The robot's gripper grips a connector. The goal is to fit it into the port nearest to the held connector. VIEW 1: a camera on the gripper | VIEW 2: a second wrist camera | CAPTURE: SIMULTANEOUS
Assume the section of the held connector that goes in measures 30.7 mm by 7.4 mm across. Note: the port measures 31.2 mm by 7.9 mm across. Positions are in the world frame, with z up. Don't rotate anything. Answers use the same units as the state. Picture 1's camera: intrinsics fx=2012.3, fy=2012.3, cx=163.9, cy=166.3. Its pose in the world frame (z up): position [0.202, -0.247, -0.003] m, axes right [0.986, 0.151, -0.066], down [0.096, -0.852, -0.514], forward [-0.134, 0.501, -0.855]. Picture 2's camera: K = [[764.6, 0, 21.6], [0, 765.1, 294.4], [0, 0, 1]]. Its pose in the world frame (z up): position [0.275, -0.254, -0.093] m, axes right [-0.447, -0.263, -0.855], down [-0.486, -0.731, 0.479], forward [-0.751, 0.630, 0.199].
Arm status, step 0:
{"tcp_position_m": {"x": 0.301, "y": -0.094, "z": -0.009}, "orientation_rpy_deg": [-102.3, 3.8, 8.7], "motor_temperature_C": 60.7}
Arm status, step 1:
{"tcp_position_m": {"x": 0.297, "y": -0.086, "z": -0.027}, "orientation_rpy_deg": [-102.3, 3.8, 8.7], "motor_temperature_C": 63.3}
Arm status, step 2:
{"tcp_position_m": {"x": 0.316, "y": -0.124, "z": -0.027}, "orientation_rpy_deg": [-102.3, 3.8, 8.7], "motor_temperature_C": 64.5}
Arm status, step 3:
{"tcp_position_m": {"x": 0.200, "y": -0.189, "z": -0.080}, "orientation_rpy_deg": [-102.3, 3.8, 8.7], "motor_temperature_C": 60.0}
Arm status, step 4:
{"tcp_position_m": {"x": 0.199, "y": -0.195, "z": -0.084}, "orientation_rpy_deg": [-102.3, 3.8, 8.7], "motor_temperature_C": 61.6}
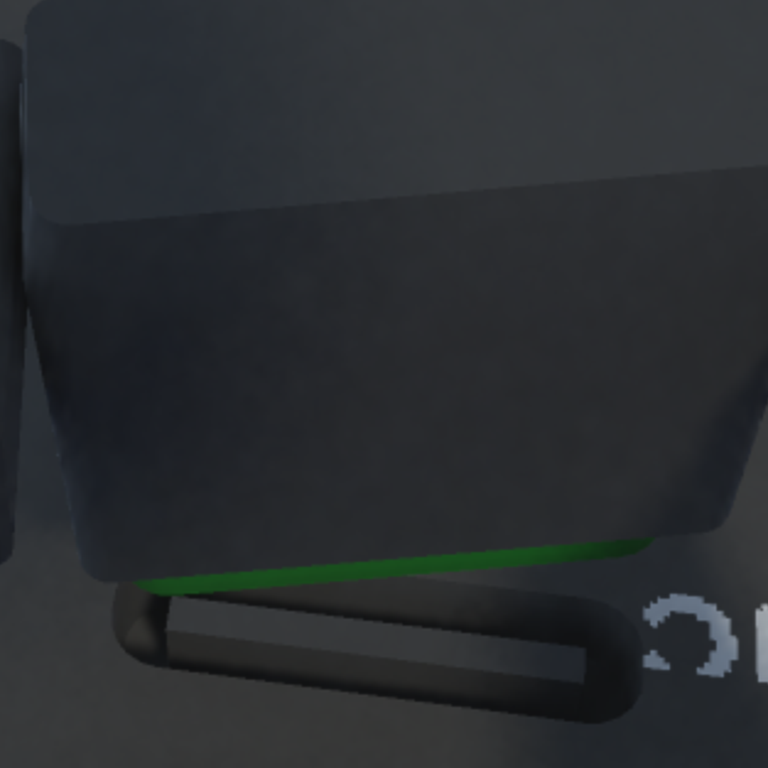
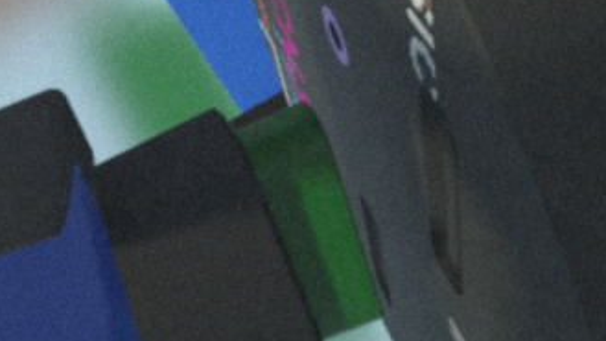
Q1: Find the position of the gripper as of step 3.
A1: {"x": 0.200, "y": -0.189, "z": -0.080}
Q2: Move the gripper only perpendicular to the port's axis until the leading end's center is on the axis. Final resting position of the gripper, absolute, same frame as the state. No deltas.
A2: {"x": 0.199, "y": -0.198, "z": -0.084}
